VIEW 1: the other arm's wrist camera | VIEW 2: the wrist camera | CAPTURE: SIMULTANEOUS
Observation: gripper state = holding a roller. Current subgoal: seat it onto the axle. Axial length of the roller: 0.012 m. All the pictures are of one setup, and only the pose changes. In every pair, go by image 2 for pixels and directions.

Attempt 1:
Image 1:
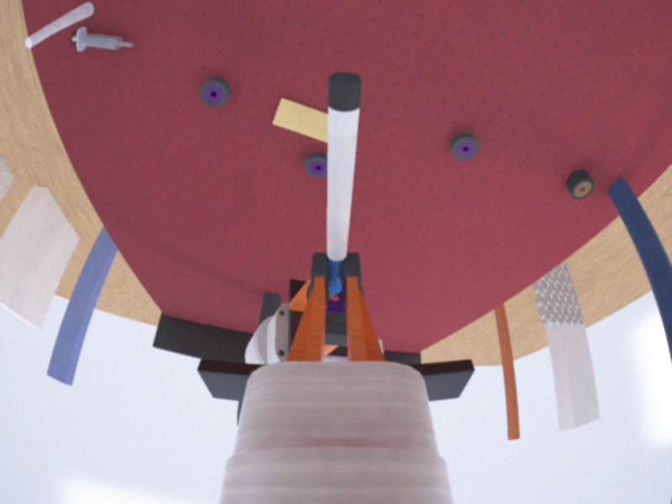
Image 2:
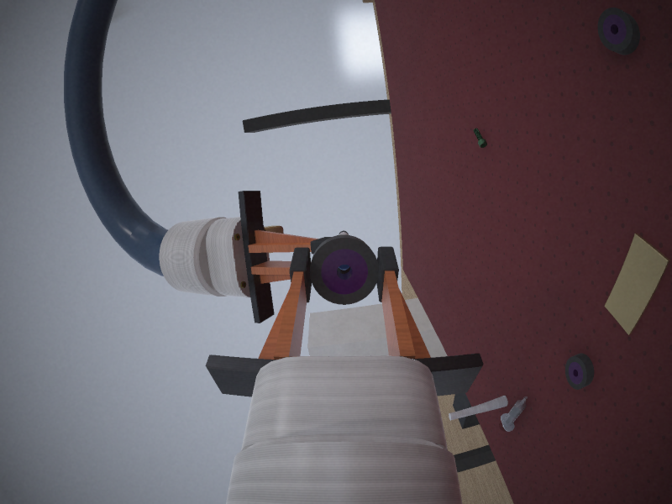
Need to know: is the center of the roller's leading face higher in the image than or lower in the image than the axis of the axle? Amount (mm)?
Higher, 0.2 mm
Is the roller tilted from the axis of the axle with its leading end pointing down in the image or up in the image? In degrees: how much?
0°
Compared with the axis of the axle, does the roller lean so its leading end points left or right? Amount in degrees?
Left, 3°
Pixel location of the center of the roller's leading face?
(343, 266)
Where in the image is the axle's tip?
(343, 263)

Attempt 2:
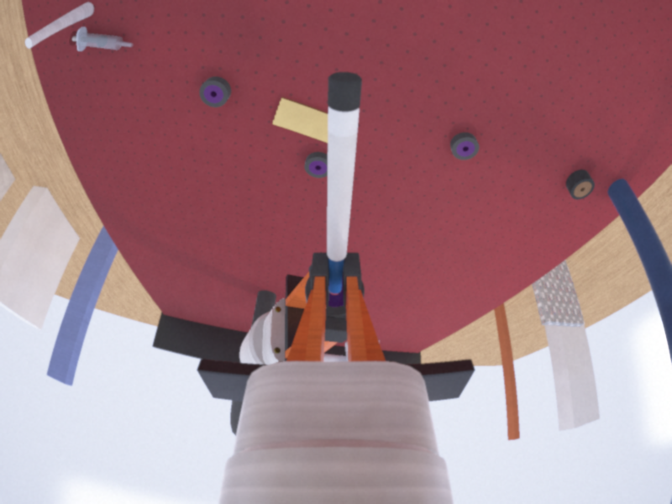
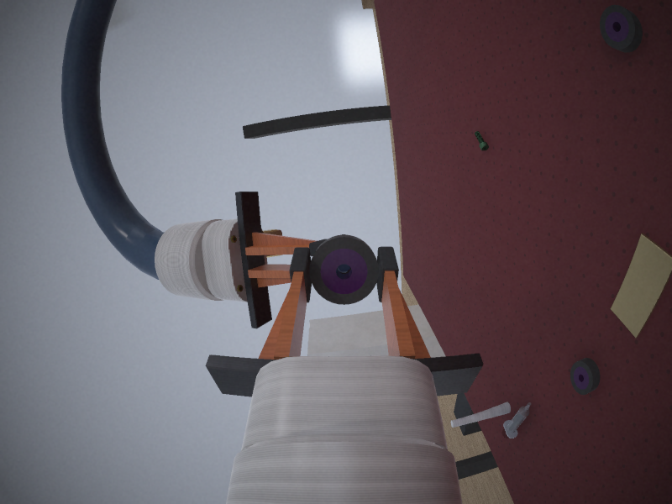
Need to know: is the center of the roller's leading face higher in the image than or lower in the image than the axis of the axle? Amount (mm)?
Lower, 0.1 mm
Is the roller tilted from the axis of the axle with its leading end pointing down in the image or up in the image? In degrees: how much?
0°
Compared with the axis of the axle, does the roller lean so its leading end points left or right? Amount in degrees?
0°
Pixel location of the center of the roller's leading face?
(344, 266)
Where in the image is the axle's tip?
(343, 266)

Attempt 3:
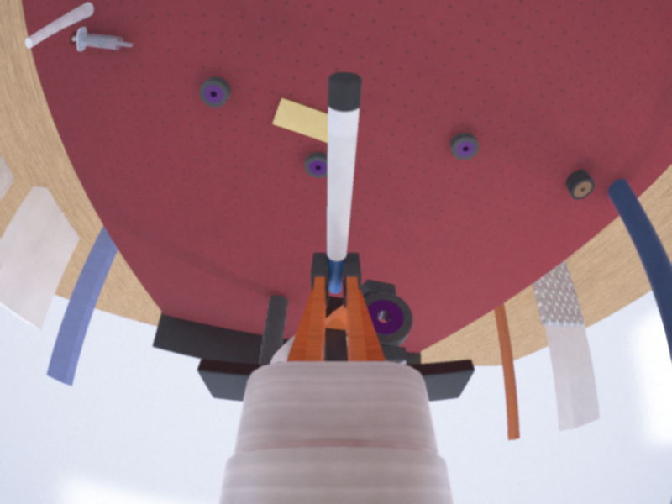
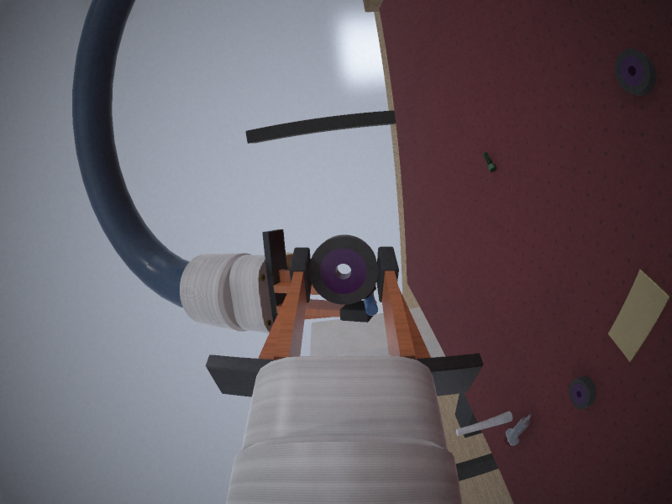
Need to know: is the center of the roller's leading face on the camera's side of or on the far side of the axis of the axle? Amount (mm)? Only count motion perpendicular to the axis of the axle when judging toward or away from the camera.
Camera's side, 30.5 mm
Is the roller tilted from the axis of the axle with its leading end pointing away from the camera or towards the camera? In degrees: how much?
Away, 1°
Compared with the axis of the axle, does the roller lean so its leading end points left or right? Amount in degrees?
Right, 4°
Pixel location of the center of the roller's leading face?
(344, 266)
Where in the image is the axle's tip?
(372, 310)

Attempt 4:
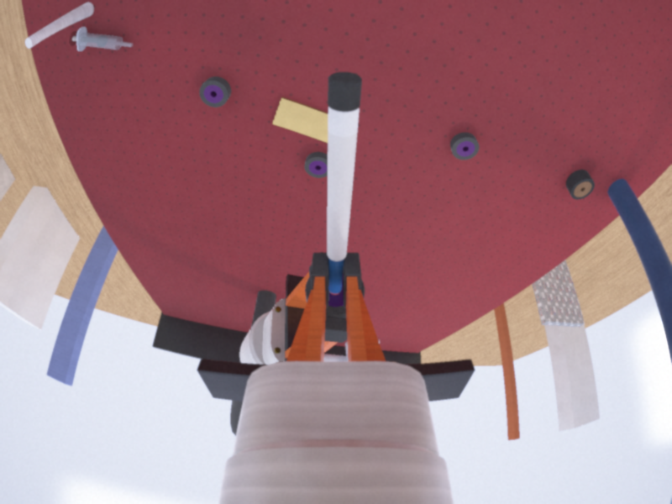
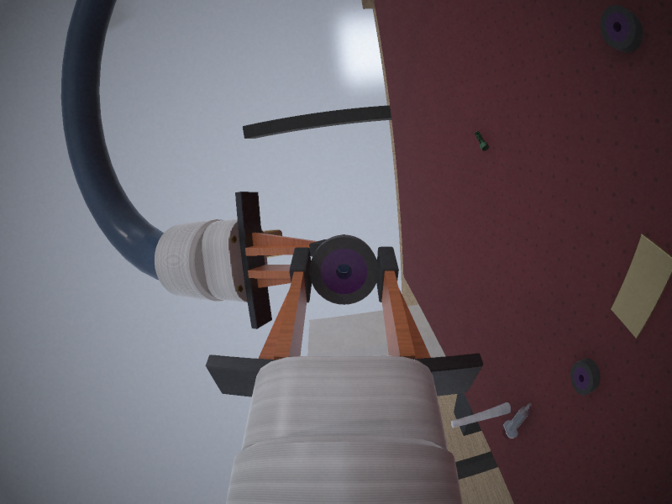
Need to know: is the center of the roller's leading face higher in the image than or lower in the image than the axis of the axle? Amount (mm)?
0.0 mm
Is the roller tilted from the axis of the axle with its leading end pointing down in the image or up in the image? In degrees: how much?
0°
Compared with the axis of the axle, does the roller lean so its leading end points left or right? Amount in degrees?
0°
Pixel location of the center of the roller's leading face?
(344, 266)
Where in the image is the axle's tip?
(344, 266)

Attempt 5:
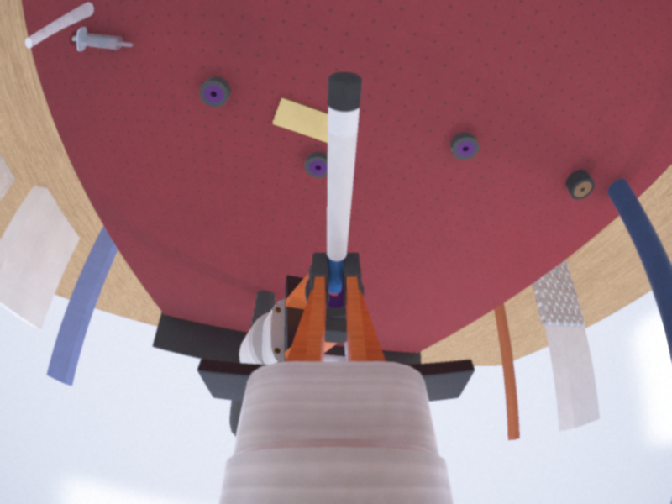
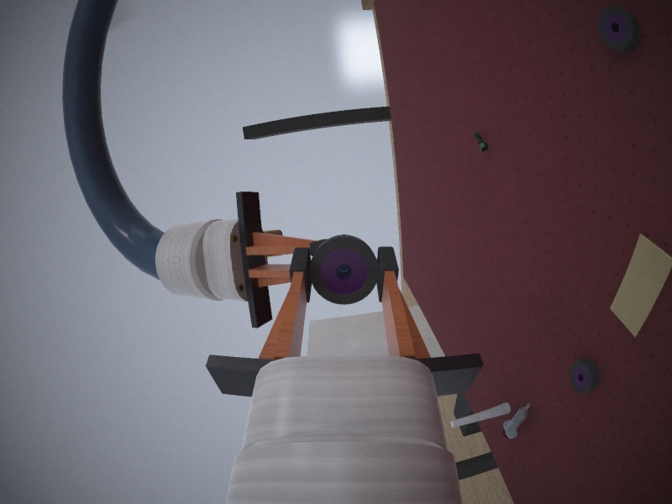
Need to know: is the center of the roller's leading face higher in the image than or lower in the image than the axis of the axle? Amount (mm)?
Lower, 0.3 mm
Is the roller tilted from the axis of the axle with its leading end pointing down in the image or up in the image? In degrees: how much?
0°
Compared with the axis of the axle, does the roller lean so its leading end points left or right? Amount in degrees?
0°
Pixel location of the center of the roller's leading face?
(344, 266)
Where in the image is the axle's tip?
(344, 265)

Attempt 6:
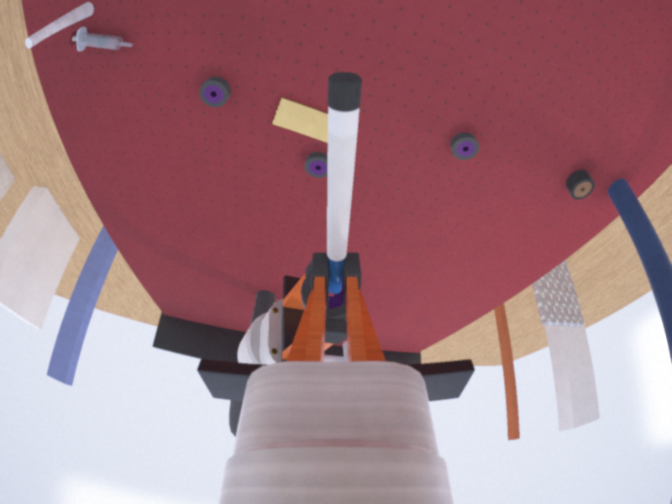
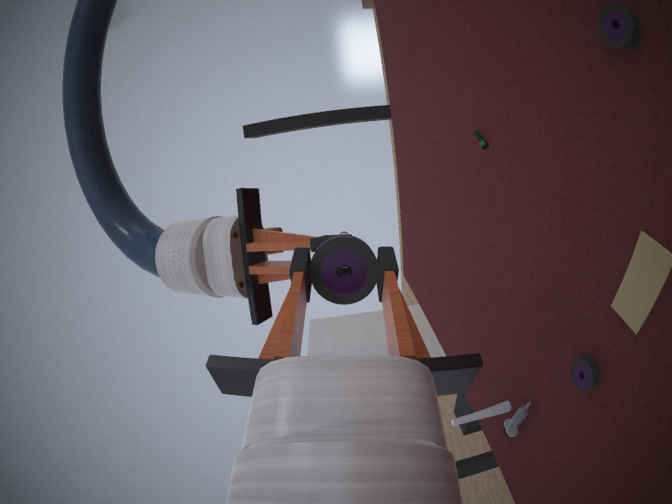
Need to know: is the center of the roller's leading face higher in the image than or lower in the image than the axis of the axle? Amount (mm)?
Lower, 2.6 mm
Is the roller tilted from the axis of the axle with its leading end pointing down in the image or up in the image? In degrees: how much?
0°
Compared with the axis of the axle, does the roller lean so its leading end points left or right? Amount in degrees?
0°
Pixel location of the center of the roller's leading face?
(344, 266)
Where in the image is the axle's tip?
(344, 261)
